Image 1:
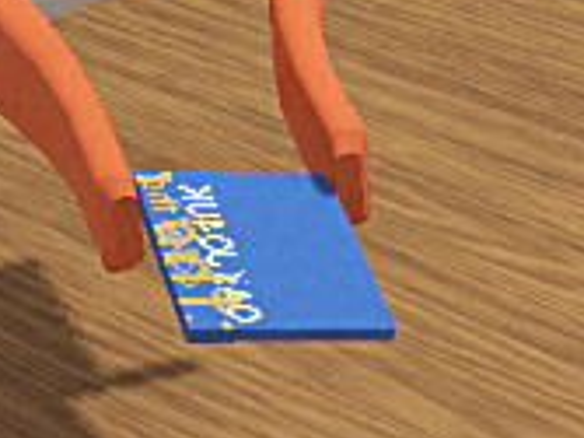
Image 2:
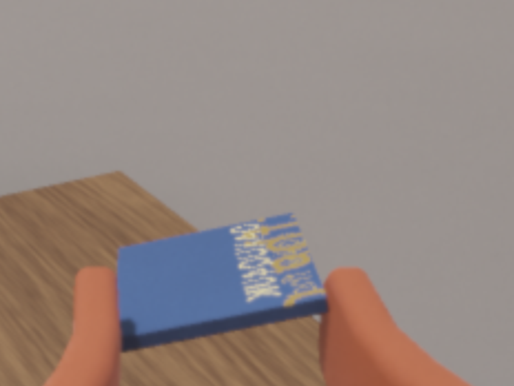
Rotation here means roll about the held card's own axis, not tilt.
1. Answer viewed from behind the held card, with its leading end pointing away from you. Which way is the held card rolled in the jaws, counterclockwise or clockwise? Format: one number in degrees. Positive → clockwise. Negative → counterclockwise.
-13

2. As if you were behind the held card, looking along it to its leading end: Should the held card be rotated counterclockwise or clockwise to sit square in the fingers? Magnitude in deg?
13° clockwise
